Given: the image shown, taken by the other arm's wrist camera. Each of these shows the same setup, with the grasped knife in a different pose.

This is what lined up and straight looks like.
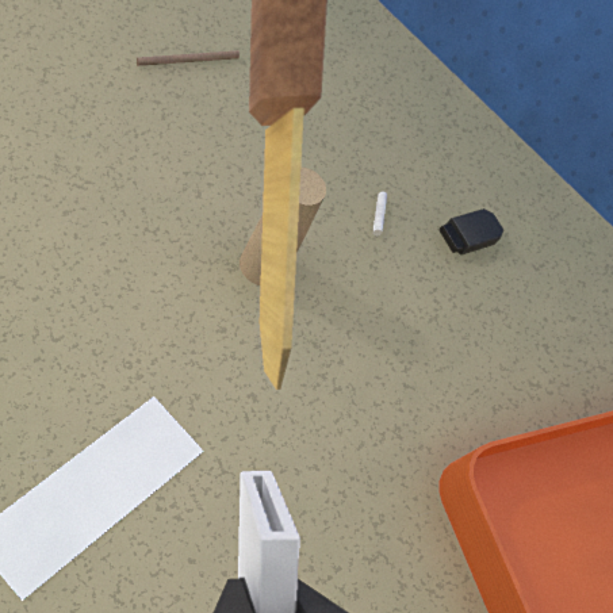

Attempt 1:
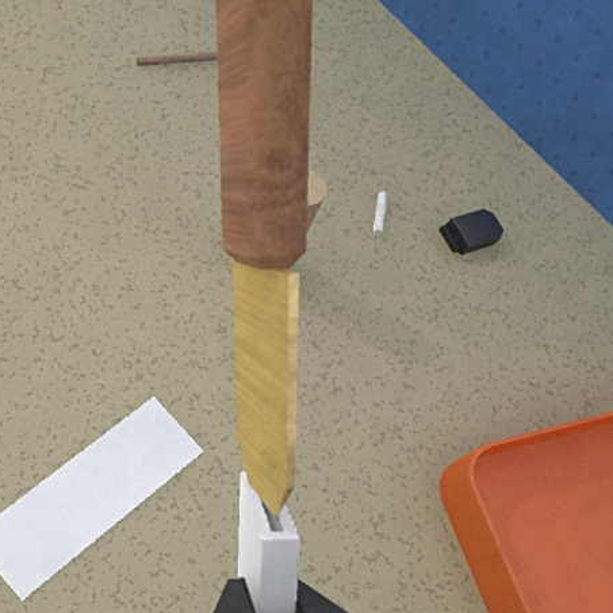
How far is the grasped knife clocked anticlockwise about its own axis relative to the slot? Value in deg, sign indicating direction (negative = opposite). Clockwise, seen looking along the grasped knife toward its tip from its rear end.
+11.5
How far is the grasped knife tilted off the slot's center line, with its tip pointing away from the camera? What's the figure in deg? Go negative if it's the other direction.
+3.1
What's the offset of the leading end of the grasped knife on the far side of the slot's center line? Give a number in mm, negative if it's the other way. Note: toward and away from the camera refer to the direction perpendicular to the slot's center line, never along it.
-6.8
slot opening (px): (266, 500)
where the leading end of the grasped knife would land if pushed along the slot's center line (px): (261, 515)

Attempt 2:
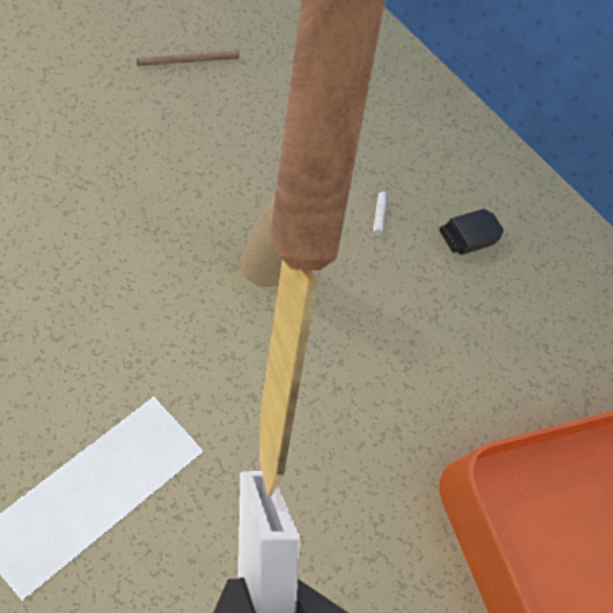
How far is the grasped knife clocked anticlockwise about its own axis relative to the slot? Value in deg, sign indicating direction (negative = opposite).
-1.5
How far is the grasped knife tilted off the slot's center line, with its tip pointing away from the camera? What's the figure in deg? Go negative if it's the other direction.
+7.1
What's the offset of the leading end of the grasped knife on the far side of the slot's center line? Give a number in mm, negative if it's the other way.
+2.6
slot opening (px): (266, 500)
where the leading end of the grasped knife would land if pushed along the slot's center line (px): (264, 494)

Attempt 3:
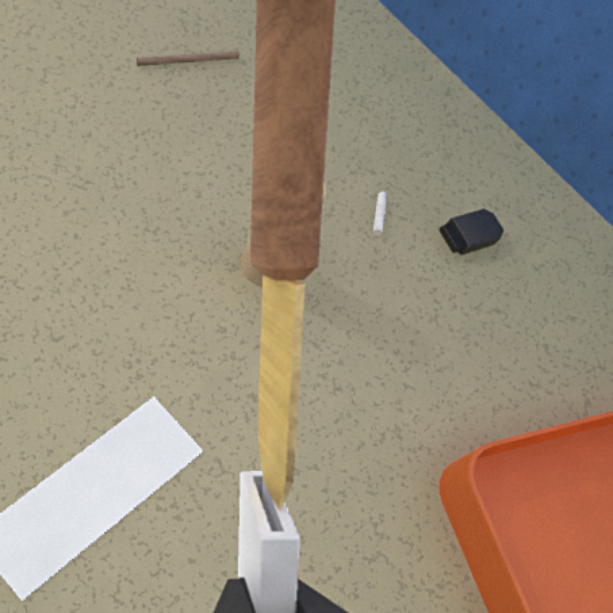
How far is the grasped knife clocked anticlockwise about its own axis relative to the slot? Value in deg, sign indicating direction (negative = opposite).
+2.8
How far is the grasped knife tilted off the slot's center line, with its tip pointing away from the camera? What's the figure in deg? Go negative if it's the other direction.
0.0
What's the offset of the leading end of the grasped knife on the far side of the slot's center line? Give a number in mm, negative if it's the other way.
+2.3
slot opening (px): (266, 500)
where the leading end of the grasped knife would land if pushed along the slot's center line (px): (272, 495)

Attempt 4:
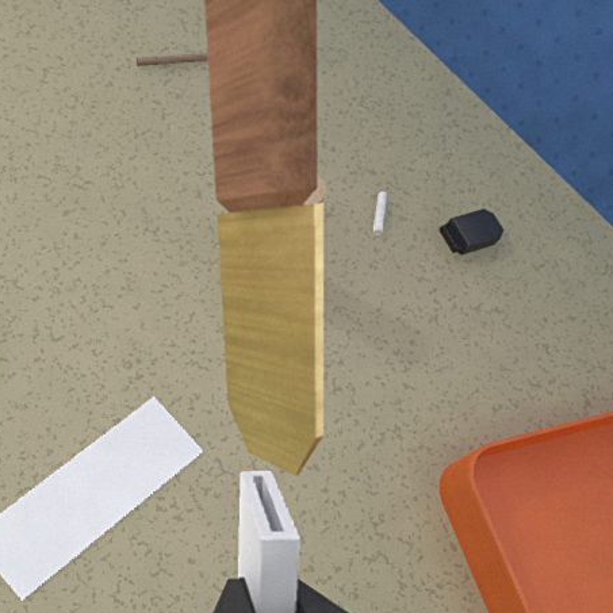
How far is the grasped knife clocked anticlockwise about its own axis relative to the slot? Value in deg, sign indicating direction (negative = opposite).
+25.4
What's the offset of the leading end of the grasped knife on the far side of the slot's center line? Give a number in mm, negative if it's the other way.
-9.0
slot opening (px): (266, 500)
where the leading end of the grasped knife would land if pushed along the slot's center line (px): (269, 520)

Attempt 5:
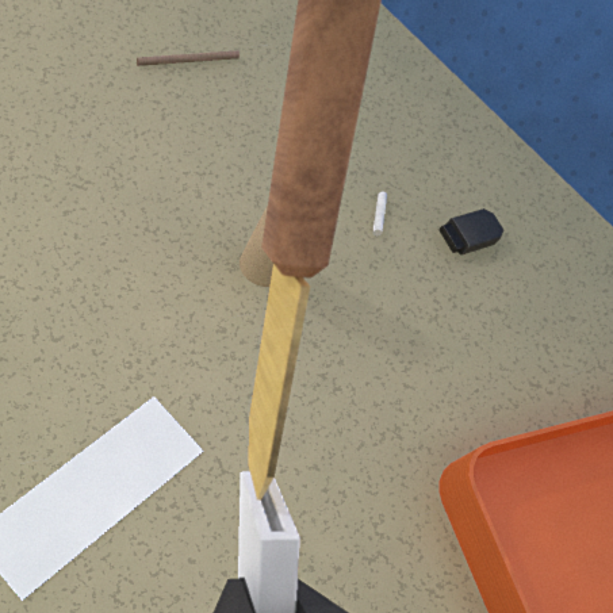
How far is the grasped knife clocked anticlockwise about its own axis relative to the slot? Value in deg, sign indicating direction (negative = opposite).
0.0
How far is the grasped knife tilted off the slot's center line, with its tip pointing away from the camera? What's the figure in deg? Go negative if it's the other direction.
+5.8
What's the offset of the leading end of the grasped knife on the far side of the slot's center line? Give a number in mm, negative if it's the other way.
+3.5
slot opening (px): (266, 500)
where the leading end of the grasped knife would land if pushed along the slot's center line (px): (253, 492)
